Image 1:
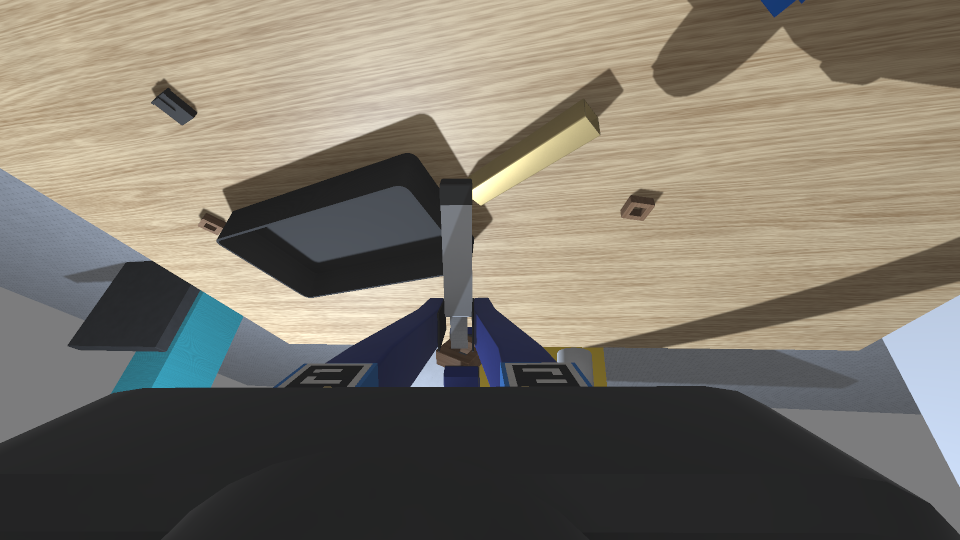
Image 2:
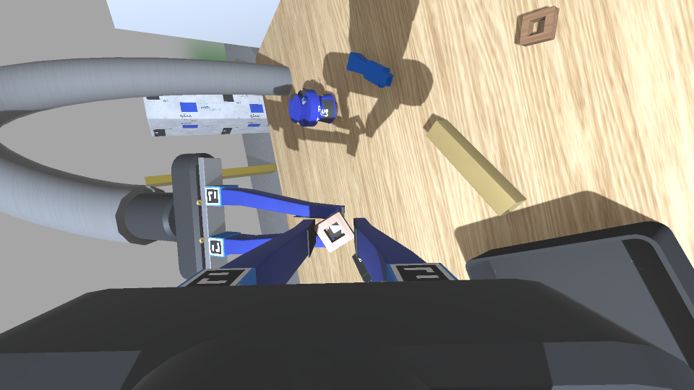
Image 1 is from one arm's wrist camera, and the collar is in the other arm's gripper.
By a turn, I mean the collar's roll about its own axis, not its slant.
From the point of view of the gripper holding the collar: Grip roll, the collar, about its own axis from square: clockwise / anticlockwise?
anticlockwise
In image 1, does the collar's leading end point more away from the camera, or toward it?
toward
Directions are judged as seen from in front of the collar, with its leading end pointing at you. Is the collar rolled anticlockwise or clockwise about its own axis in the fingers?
clockwise
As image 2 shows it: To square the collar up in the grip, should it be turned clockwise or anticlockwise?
clockwise
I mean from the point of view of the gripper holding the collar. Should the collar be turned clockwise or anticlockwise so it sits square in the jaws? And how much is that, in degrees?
31° clockwise
